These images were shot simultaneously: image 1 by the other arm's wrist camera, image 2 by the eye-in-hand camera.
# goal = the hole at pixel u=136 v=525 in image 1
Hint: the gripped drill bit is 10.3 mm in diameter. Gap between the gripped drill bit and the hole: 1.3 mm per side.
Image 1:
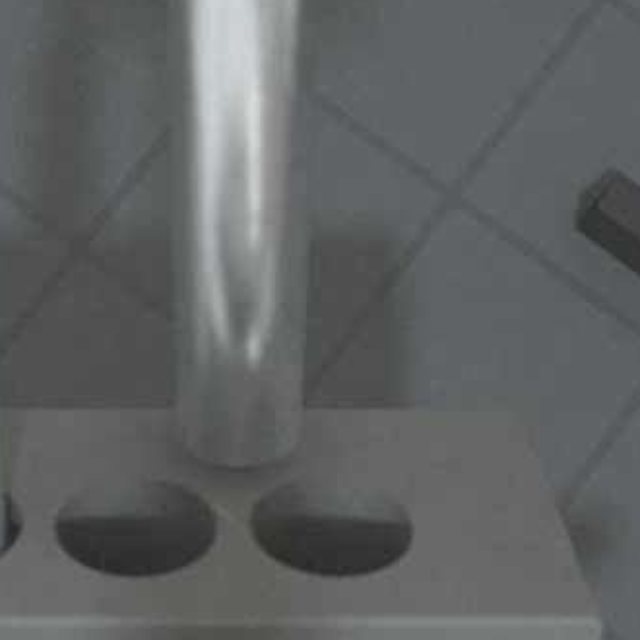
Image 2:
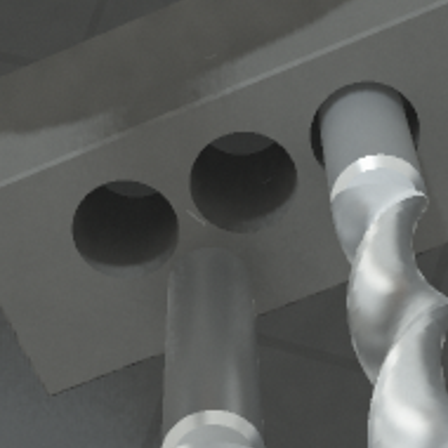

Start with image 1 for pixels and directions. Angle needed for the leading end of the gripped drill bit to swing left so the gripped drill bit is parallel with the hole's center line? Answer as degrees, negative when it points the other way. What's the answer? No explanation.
2

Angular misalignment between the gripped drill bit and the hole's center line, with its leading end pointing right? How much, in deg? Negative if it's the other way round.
2

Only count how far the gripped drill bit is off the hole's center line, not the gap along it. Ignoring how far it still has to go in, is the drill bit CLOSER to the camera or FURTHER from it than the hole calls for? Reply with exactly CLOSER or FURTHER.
FURTHER

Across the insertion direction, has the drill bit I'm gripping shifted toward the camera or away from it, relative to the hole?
It has shifted away from the camera.

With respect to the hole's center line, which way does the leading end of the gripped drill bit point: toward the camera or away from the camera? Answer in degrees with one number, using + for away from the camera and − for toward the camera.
3

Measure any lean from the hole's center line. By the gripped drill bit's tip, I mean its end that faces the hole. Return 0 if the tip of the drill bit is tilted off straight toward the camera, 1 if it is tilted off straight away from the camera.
1
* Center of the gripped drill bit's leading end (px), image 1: [238, 439]
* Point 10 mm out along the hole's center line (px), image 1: [135, 419]
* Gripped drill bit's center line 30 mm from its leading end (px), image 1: [241, 101]
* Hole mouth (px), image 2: [243, 183]
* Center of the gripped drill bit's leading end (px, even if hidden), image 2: [210, 283]
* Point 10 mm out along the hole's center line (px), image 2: [244, 215]
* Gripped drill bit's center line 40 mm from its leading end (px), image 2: [212, 427]
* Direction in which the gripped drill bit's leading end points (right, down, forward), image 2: [-0.01, -0.41, 0.91]
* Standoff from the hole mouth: 1 mm
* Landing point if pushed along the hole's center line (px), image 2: [210, 278]
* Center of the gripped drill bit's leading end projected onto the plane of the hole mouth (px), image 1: [238, 453]

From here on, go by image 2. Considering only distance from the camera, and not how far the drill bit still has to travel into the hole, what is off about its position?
It is too far from the camera

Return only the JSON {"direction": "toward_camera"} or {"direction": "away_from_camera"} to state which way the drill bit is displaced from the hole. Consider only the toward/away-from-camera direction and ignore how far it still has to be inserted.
{"direction": "away_from_camera"}
